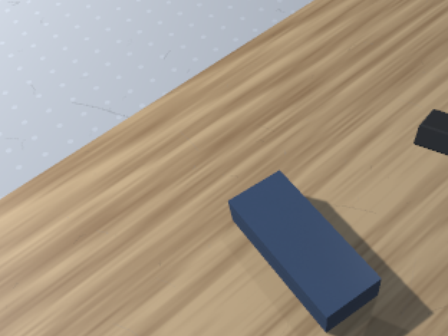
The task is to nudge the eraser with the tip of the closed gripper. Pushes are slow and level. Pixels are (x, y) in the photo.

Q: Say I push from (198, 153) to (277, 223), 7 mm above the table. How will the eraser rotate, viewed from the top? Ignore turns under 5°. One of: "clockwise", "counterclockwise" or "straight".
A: straight
